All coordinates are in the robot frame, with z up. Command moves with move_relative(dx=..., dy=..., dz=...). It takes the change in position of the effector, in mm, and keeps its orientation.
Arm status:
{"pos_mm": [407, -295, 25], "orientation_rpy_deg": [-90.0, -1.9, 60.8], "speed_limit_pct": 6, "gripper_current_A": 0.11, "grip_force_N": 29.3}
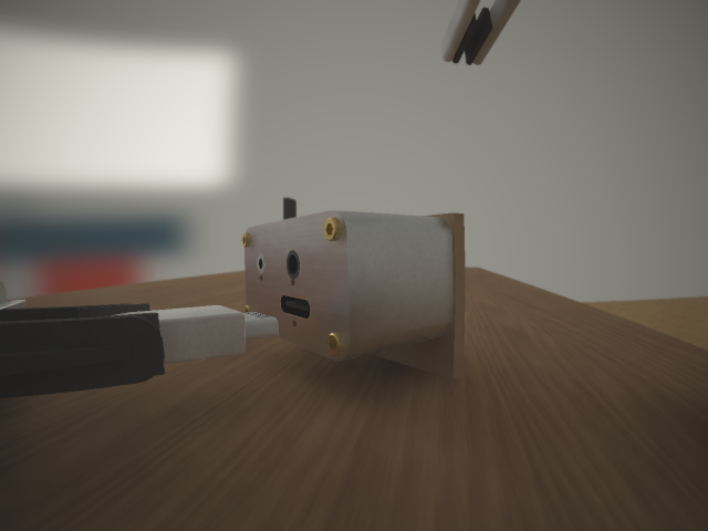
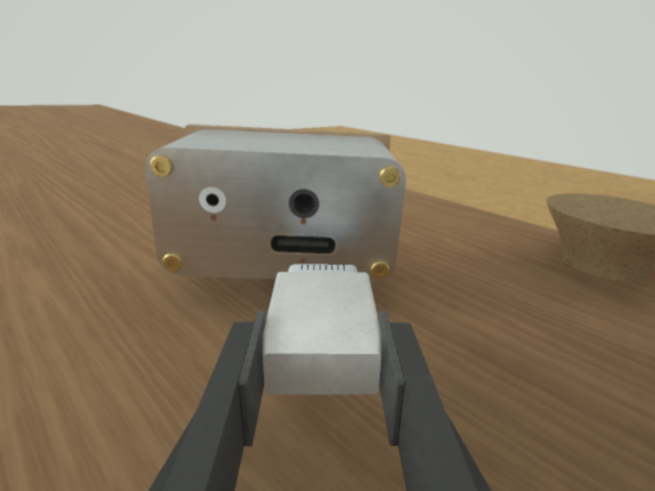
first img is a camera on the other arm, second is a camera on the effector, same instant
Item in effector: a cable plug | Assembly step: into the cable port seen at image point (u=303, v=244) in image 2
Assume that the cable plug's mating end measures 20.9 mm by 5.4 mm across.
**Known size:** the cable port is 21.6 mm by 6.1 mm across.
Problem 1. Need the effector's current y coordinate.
-295 mm
